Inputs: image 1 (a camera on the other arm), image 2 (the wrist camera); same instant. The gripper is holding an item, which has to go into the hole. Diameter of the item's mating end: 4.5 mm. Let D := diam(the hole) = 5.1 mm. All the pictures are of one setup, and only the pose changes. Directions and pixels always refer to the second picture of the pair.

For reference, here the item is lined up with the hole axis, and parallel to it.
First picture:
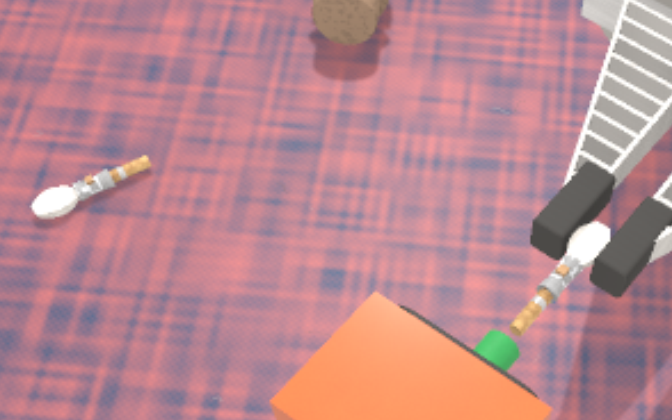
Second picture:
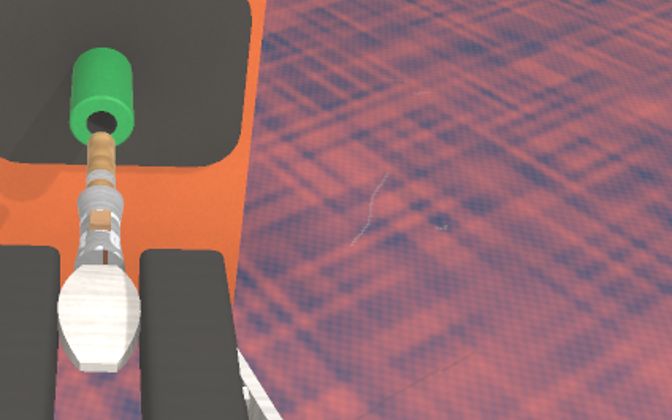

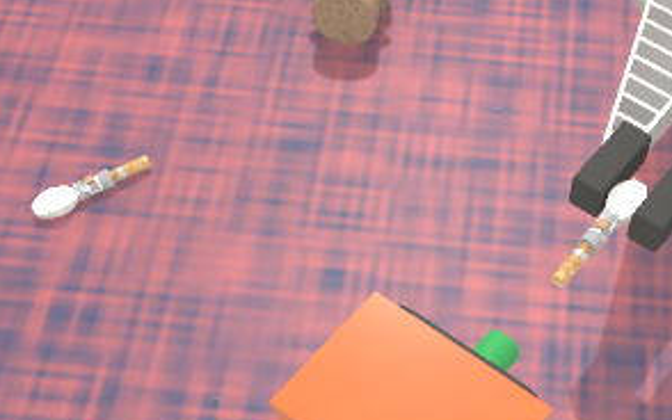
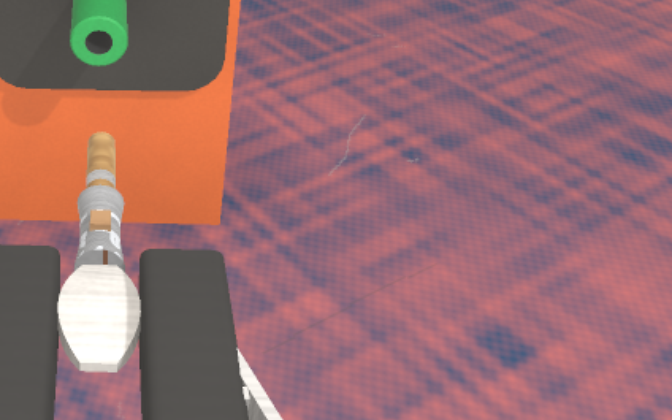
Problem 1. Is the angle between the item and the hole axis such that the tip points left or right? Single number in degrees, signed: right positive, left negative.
0
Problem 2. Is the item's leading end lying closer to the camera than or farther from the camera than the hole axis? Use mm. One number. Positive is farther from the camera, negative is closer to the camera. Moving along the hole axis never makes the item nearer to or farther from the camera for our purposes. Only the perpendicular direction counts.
3

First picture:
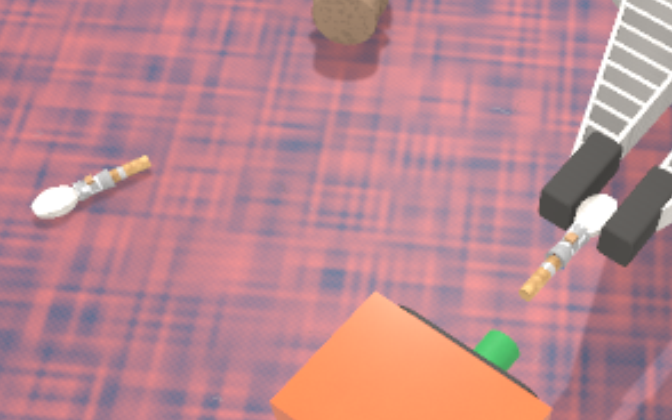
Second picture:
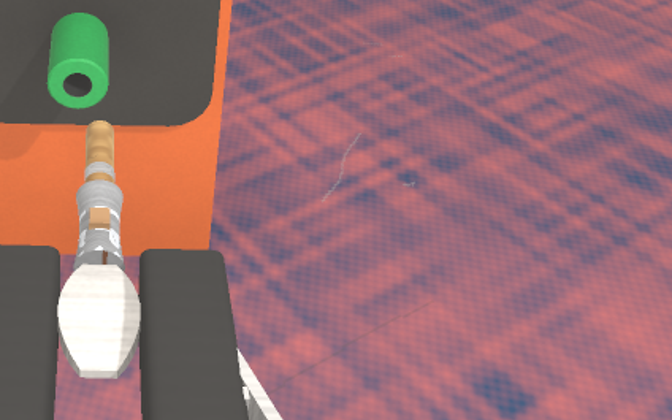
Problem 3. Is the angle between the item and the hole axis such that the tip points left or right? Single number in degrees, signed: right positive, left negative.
0
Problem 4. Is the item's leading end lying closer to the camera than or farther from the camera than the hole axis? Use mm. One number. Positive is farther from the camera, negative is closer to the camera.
-2

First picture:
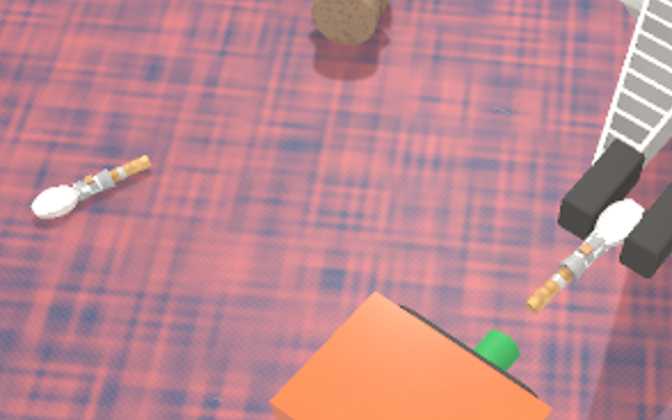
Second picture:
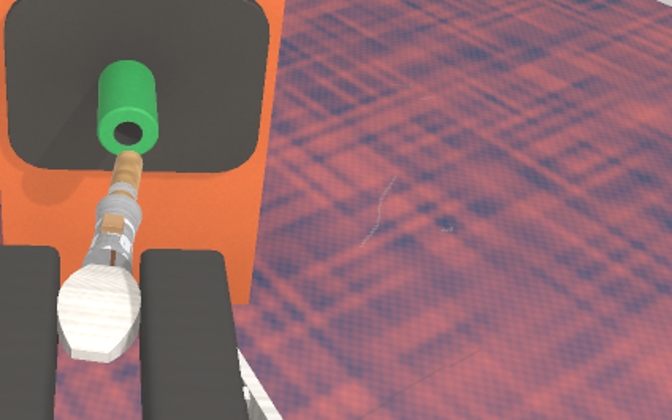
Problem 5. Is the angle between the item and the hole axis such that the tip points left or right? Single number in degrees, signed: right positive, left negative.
7
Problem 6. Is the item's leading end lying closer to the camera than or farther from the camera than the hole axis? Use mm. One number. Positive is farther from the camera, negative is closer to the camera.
-3
